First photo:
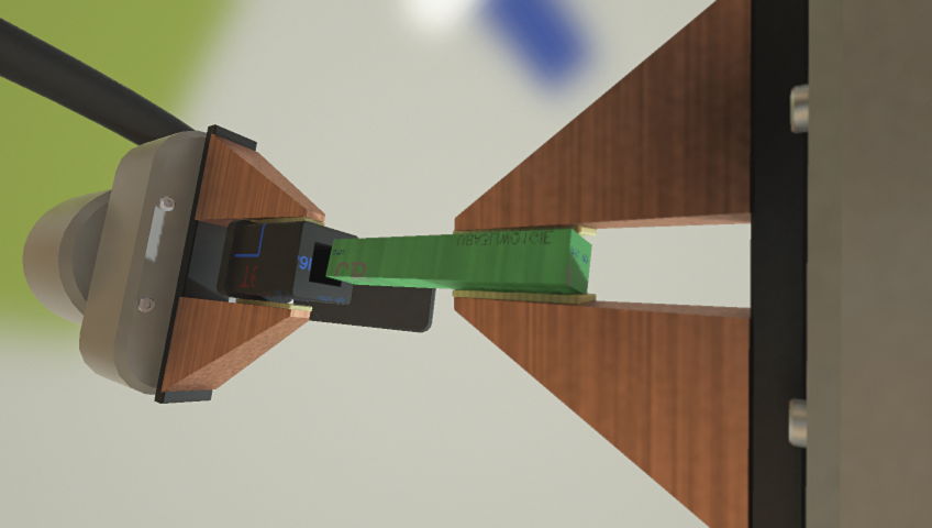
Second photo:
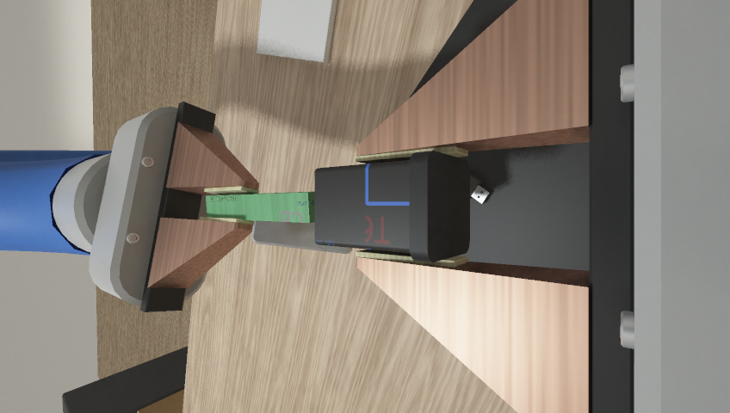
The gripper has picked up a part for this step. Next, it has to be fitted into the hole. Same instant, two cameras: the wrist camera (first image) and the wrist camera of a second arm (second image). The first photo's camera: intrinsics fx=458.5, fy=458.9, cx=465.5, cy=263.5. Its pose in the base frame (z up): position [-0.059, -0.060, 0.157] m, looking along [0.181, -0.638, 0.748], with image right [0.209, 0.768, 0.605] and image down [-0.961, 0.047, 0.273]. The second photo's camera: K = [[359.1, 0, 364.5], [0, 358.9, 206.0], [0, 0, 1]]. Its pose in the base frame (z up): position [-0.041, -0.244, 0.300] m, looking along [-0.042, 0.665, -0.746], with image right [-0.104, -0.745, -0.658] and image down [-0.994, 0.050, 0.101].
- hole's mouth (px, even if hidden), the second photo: (338, 206)
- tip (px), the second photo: (319, 206)
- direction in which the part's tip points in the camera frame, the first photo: [-0.80, 0.00, 0.60]
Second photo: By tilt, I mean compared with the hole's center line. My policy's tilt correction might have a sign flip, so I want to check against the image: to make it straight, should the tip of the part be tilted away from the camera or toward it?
The tip should be tilted away from the camera.
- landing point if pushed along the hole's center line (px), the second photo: (348, 206)
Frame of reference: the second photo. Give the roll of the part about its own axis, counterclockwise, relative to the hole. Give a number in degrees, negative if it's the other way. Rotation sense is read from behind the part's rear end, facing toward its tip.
-4.5
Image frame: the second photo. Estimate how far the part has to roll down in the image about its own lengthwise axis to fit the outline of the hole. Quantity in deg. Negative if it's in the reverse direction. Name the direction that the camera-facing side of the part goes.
-4.5
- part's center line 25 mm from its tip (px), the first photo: (417, 262)
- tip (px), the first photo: (344, 262)
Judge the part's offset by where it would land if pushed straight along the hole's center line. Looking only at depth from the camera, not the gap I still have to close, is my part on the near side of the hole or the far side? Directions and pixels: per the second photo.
It's on the far side.
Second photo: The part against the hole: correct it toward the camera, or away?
toward the camera
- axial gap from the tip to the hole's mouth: 11.7 mm
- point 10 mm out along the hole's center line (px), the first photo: (353, 265)
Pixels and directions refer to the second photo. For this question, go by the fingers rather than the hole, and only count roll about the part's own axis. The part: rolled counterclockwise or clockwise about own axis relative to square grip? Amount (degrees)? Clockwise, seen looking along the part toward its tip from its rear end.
14.4 degrees clockwise
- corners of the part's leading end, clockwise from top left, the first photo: (333, 239), (362, 249), (355, 284), (325, 276)
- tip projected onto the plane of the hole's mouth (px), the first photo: (315, 261)
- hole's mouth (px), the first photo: (328, 264)
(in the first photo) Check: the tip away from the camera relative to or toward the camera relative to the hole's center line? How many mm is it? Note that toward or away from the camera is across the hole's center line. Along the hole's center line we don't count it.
4.3 mm toward
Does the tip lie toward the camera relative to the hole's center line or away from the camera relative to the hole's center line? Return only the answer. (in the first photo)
toward
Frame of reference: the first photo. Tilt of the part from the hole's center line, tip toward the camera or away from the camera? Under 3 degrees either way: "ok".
ok
